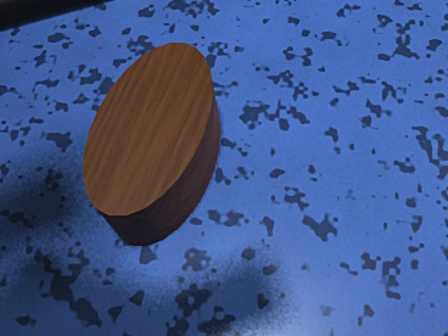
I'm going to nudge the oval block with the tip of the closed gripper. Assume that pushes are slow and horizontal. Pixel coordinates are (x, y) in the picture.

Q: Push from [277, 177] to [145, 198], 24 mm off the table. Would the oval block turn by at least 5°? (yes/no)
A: yes
